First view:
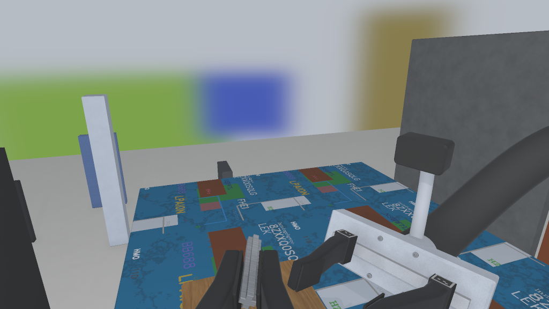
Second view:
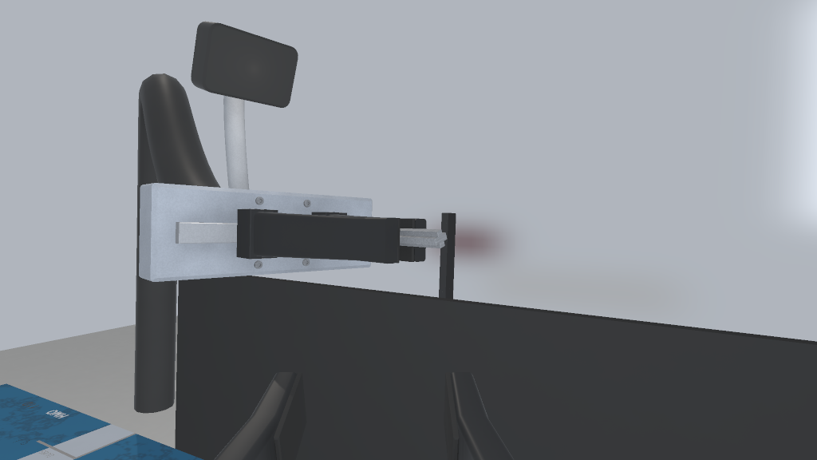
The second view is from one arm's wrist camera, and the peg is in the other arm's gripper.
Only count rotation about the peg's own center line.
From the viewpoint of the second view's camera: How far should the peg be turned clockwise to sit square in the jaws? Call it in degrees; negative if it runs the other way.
+20
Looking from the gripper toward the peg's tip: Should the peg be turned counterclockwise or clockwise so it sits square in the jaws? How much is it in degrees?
counterclockwise, 20°
